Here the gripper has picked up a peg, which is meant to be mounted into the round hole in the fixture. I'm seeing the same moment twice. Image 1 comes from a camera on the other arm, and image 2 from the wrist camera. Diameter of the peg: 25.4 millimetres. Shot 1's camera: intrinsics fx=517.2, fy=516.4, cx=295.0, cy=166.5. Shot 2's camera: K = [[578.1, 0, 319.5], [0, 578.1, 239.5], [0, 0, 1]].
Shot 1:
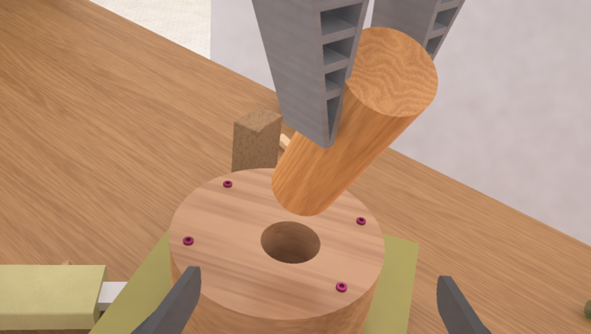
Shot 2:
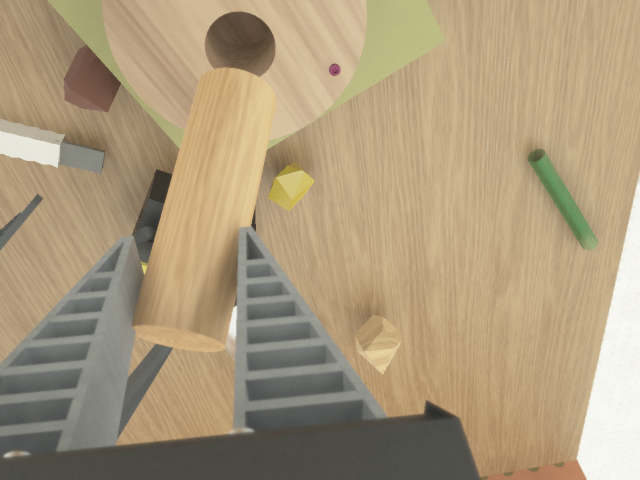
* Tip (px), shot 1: (304, 184)
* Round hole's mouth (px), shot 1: (290, 241)
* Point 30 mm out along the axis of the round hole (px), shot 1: (298, 186)
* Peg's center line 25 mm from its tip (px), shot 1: (323, 159)
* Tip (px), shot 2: (237, 94)
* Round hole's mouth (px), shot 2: (240, 47)
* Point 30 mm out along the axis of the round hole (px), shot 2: (239, 79)
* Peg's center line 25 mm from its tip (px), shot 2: (221, 161)
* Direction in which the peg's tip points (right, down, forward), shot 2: [0.14, -0.91, 0.40]
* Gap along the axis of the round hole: 33.5 mm
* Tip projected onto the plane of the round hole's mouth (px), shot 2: (238, 57)
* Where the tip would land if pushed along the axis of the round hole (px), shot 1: (294, 247)
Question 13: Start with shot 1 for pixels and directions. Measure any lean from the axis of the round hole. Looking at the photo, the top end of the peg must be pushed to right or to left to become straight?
left
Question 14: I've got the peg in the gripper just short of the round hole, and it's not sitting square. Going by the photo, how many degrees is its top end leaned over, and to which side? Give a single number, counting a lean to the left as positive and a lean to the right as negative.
-12°
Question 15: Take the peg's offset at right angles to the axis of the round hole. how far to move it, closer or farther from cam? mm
farther, 3.0 mm
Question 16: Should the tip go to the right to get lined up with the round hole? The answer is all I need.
No
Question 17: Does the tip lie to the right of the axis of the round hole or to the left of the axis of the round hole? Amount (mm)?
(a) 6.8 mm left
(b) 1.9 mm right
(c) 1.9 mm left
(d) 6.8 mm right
b
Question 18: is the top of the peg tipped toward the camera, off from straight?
yes
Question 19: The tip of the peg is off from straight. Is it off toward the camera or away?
away
